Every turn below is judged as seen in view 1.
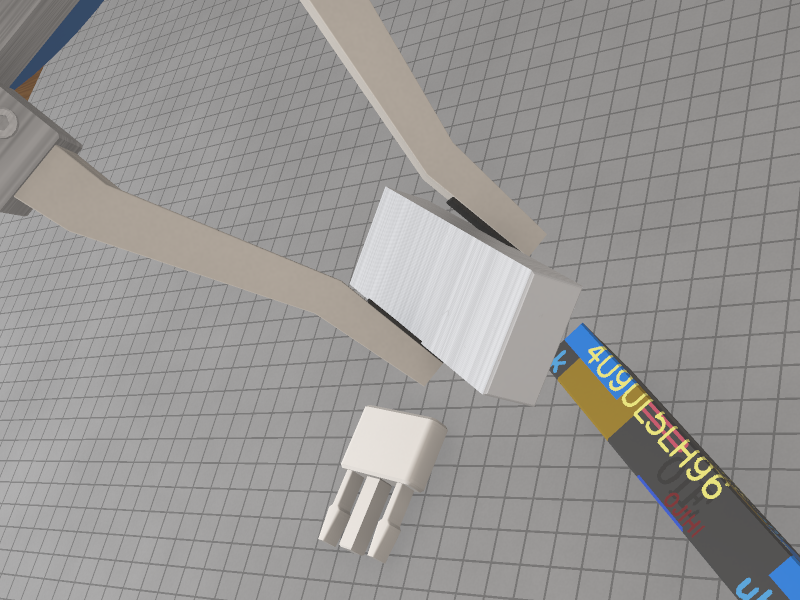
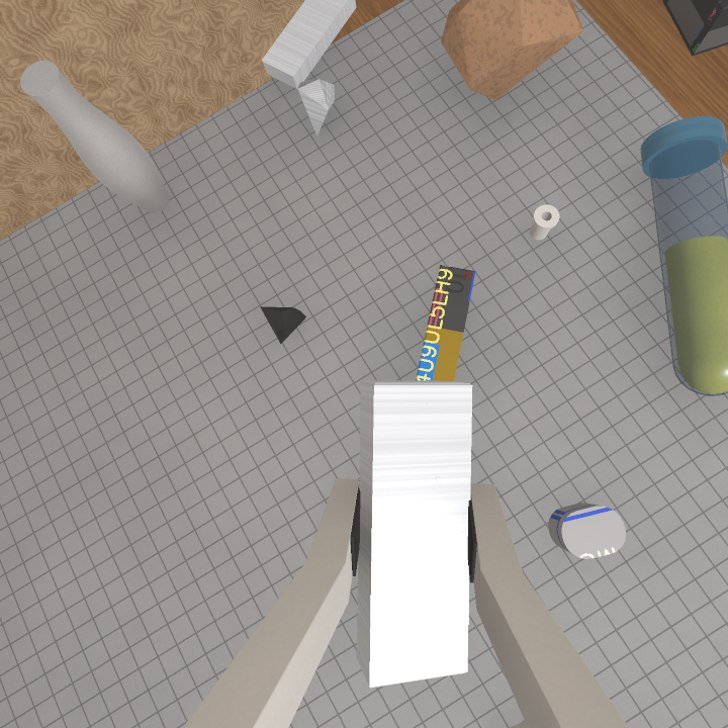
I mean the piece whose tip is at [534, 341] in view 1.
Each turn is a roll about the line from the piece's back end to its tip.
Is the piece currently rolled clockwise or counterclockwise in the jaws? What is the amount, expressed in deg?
counterclockwise, 21°
